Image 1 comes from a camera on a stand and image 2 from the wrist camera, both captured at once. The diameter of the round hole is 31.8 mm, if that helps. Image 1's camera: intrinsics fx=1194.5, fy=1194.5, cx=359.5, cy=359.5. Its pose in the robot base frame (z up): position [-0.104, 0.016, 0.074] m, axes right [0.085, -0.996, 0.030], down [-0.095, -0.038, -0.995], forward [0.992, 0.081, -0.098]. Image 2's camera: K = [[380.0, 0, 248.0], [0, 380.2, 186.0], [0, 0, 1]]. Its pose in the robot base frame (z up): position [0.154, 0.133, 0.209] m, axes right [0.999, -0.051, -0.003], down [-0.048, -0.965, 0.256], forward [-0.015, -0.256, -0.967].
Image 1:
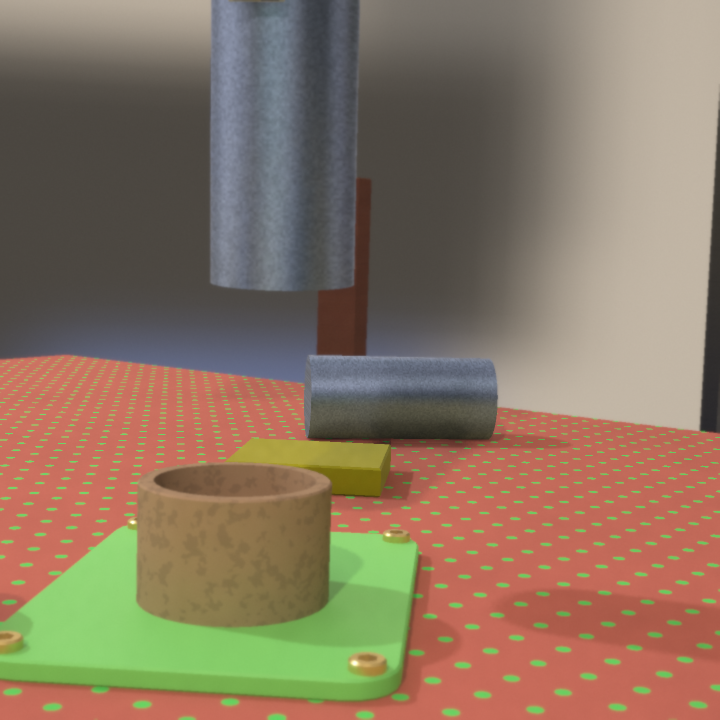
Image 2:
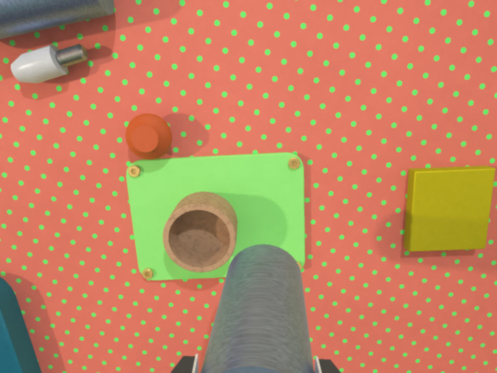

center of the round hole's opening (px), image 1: (235, 479)
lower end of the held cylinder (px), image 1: (282, 282)
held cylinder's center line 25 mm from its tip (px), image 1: (283, 167)
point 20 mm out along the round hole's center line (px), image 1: (237, 378)
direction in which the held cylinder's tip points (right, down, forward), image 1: [-0.02, 0.99, 0.17]
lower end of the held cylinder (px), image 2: (264, 278)
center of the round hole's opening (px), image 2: (199, 239)
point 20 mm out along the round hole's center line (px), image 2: (193, 256)
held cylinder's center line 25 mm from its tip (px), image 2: (261, 313)
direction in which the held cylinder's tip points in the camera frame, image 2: [0.07, -0.26, 0.96]
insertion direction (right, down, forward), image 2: [0.00, -0.26, 0.97]
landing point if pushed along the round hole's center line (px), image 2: (261, 242)
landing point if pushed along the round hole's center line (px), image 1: (278, 452)
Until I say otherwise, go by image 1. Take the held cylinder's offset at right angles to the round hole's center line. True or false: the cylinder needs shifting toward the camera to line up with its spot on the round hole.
True
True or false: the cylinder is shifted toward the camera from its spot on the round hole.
False
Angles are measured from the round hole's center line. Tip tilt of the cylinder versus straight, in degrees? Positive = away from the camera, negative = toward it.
+4°
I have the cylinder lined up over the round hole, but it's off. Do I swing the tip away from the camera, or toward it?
Toward the camera.
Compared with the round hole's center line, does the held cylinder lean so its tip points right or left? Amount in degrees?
1° right
